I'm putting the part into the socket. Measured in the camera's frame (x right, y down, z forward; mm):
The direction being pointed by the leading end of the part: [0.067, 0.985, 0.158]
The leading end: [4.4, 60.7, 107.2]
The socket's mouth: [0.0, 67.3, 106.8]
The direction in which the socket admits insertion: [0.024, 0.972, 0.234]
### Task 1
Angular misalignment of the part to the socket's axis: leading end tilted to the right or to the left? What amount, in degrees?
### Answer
Right, 3°
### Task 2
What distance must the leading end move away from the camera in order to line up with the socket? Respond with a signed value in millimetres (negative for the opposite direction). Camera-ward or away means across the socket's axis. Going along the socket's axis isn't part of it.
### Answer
-1.9
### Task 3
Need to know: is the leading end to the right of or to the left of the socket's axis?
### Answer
Right
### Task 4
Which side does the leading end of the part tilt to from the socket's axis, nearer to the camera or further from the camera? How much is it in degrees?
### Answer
Nearer, 4°
